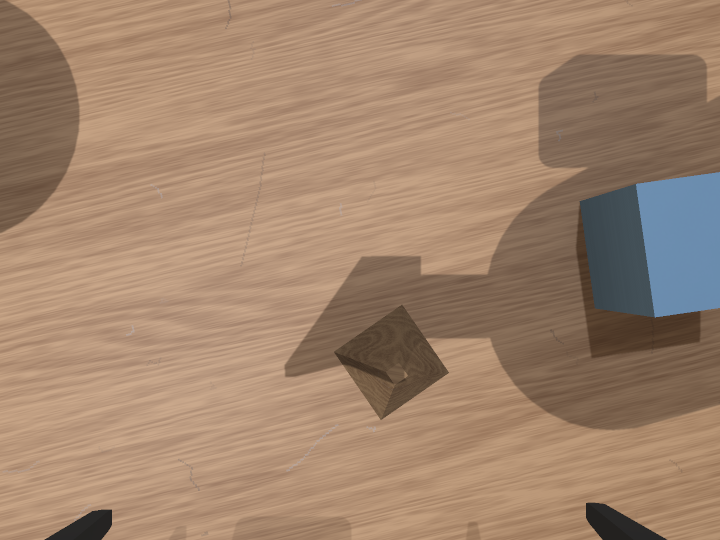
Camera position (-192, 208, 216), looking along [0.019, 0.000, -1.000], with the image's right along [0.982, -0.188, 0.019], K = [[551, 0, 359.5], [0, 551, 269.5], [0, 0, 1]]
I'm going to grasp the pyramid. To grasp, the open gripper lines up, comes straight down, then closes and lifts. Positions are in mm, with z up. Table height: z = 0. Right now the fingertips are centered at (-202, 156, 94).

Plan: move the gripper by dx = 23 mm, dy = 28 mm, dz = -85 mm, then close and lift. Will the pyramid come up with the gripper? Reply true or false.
false

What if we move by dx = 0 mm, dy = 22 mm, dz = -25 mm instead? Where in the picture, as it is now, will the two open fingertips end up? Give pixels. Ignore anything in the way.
(136, 394) and (530, 390)

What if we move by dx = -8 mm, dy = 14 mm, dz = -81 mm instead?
(179, 384) and (464, 382)

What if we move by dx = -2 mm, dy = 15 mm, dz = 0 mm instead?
(90, 450) and (565, 445)

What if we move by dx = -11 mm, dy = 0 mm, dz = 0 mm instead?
(63, 526) and (539, 520)

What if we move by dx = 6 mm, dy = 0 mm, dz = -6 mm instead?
(149, 500) and (600, 494)

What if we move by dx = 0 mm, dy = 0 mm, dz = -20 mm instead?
(146, 481) and (552, 476)
